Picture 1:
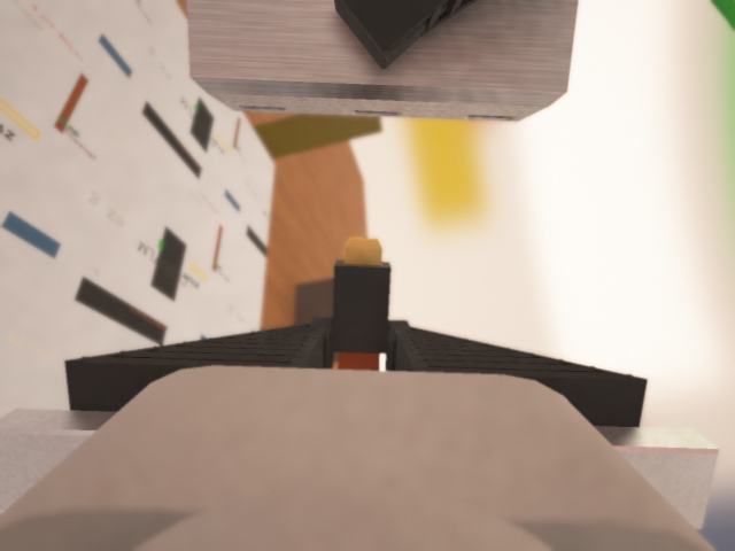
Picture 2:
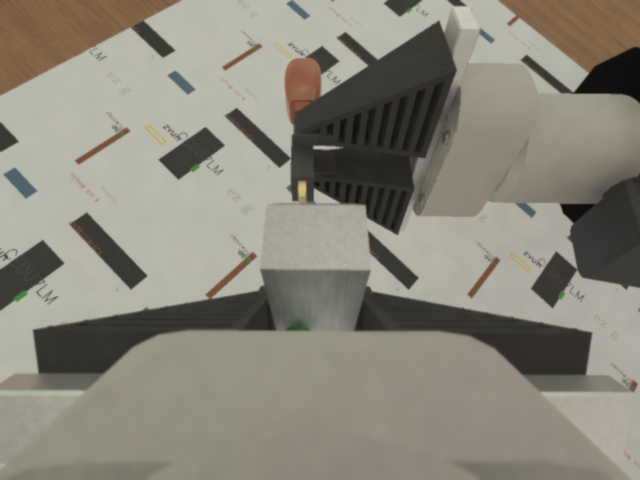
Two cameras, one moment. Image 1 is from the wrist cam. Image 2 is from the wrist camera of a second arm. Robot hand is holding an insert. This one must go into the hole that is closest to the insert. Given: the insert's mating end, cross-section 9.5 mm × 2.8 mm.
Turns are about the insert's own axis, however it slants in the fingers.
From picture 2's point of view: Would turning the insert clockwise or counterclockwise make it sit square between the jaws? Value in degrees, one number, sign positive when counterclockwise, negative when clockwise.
0
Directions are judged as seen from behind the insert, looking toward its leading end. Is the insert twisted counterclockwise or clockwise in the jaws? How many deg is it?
0 deg
